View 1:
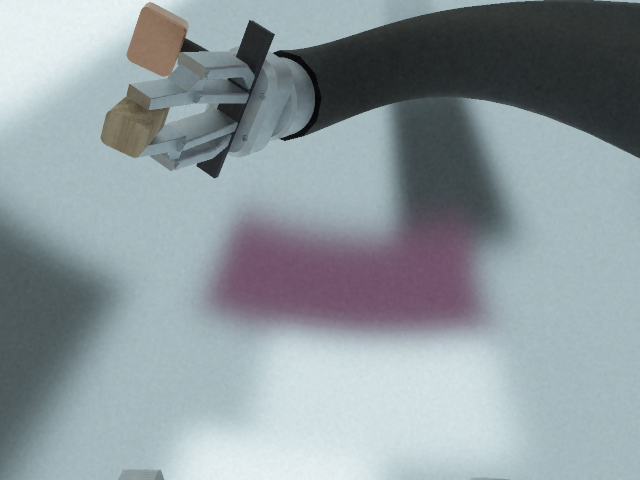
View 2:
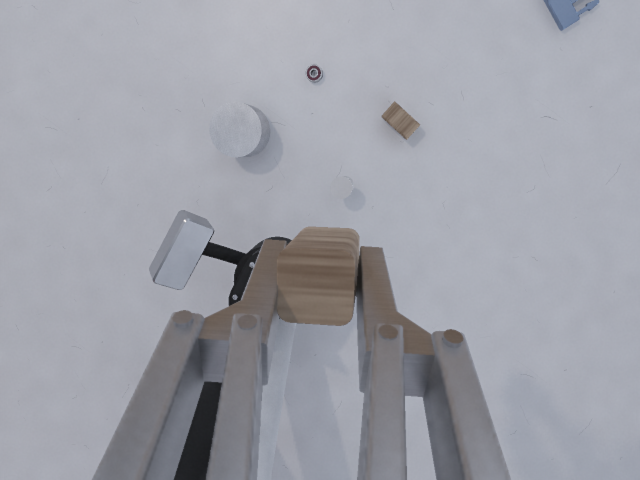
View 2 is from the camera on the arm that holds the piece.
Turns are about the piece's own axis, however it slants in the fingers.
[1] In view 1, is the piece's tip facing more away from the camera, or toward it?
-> toward
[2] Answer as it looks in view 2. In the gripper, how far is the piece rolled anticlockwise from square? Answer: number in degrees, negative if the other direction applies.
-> 3
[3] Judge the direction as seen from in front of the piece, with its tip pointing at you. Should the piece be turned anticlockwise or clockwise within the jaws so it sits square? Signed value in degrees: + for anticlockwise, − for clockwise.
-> 3
